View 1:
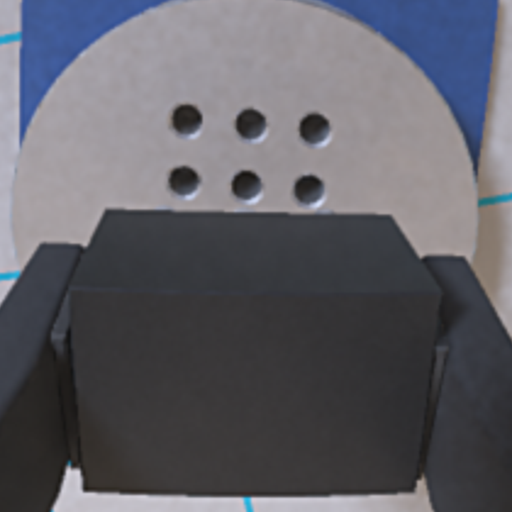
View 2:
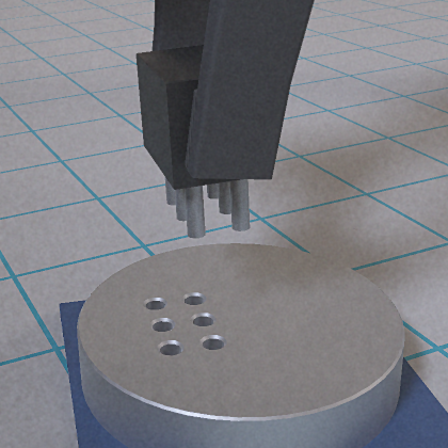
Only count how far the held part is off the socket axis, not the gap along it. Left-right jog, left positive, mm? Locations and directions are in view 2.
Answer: 7.3 mm
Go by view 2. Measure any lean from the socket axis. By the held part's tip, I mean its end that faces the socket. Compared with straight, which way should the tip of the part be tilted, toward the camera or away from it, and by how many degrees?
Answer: Away from the camera, 2.1°
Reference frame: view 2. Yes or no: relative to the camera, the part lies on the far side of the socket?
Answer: Yes
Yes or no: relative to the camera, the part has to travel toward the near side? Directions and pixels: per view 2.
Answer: Yes
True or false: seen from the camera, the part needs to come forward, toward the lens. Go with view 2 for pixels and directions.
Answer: True
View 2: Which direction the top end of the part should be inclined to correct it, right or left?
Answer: It should be inclined to the right.
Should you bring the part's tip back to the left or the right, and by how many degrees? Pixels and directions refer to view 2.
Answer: The left, 2.3°
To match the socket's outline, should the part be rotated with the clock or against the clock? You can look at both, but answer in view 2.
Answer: with
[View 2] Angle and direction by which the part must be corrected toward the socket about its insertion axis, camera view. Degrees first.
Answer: 2.2° clockwise
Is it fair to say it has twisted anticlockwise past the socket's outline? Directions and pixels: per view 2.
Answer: Yes
